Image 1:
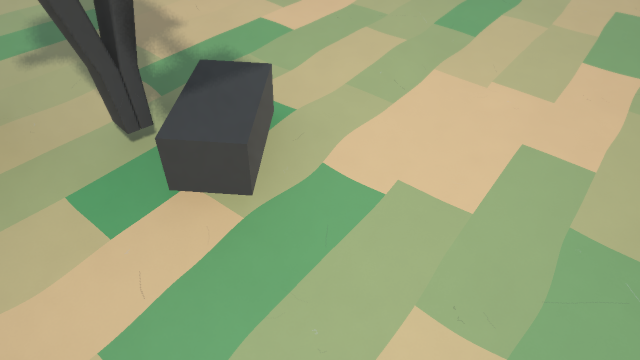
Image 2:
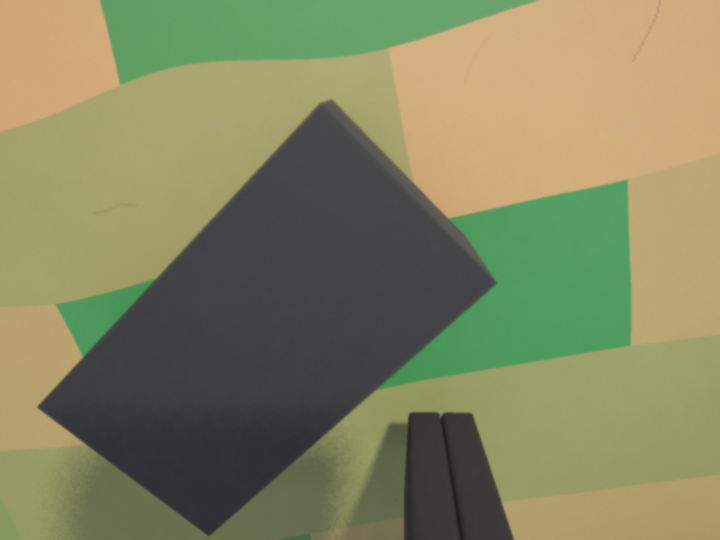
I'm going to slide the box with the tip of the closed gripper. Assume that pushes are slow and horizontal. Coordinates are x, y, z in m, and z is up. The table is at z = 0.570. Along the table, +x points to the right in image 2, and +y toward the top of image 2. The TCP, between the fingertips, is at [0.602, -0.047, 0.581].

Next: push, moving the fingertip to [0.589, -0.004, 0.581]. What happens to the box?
It slides, and turns counterclockwise by about 30° (seen from above).

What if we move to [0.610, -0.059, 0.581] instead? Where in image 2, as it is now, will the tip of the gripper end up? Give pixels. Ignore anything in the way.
[473, 499]

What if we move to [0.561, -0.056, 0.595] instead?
[236, 532]
